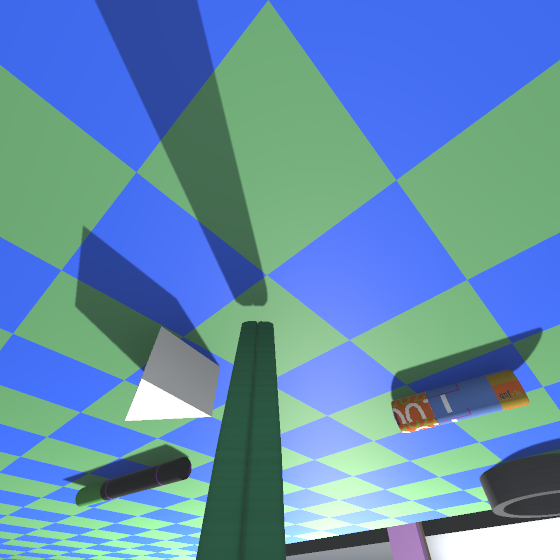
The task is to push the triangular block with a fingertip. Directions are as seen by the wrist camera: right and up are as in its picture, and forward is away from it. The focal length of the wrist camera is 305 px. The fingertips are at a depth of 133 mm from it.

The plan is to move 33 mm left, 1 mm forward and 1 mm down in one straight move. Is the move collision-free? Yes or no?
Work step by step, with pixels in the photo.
Path of the gripper's tip: (258, 326) to (183, 328)
Height above the table: 6 mm to 6 mm
Nothing is in the way.
Answer: Yes

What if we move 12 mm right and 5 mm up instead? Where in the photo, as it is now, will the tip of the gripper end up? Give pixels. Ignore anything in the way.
(286, 315)
